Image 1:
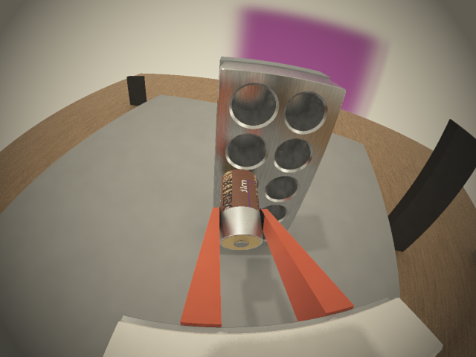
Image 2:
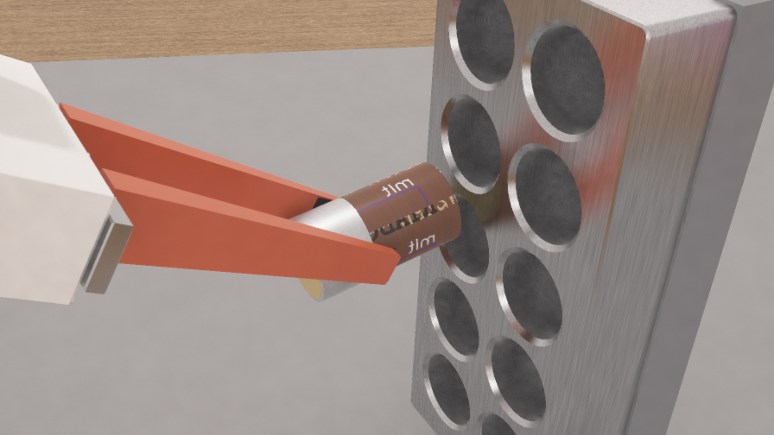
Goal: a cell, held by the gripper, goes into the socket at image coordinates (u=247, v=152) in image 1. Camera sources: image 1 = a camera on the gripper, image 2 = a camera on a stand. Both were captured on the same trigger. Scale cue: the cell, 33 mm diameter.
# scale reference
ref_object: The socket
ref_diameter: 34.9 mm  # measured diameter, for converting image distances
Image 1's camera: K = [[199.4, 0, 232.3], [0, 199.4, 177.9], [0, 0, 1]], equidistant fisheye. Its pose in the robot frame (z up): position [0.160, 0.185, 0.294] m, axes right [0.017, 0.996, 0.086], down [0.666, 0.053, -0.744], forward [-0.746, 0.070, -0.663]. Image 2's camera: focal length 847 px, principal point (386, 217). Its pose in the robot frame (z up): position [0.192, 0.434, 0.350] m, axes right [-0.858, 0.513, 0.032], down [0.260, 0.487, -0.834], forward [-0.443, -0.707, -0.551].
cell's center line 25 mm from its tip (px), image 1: (239, 203)
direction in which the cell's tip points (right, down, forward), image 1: [-0.01, -0.77, 0.64]
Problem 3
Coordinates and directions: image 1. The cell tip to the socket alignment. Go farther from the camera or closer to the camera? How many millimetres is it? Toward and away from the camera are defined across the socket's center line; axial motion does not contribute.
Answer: 24.1 mm closer
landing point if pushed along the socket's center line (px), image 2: (456, 195)
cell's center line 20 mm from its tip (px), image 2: (395, 220)
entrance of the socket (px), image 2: (469, 144)
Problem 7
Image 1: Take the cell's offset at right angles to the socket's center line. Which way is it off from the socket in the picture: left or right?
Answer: Left
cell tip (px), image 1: (238, 180)
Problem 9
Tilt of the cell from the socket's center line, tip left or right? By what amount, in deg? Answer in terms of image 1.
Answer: 1° right
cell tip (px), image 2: (438, 200)
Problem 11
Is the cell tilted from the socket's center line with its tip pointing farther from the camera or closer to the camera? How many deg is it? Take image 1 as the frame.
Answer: 8° closer
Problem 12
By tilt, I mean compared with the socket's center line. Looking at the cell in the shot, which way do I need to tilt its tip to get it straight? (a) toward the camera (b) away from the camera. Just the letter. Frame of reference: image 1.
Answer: b
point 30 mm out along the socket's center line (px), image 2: (402, 162)
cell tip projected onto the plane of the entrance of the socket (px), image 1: (238, 174)
